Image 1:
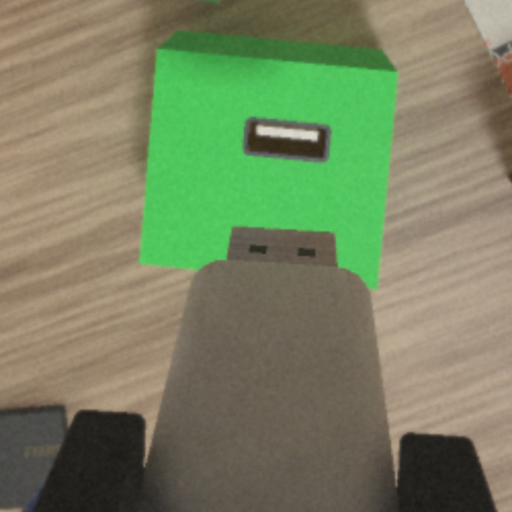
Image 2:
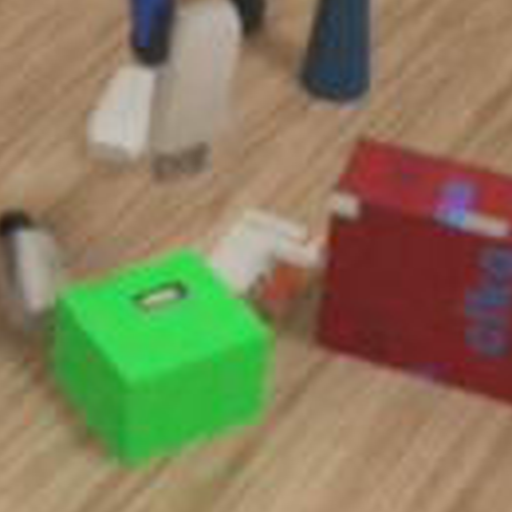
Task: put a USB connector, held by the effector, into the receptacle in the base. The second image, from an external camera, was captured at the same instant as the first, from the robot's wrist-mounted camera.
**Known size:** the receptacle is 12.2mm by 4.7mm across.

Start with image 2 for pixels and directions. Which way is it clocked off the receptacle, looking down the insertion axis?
Counterclockwise
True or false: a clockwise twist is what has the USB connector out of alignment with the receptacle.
False
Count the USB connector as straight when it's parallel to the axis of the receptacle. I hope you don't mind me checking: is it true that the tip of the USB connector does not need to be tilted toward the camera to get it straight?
No
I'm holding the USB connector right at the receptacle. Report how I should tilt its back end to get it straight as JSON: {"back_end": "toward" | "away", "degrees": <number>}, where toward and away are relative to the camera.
{"back_end": "away", "degrees": 5.8}
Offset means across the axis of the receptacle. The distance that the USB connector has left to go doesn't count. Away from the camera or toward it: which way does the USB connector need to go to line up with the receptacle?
away
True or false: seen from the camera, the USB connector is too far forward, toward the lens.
True
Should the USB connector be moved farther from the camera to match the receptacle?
Yes
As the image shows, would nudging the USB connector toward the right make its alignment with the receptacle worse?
Yes
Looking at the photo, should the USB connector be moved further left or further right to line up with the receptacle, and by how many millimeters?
Further left, 1.9 mm
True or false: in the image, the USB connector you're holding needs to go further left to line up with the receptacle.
True
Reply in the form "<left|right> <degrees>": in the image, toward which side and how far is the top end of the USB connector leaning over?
right 3.7
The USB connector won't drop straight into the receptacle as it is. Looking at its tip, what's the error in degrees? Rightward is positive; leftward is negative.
-3.7°
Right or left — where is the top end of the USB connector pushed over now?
It is pushed over to the right.
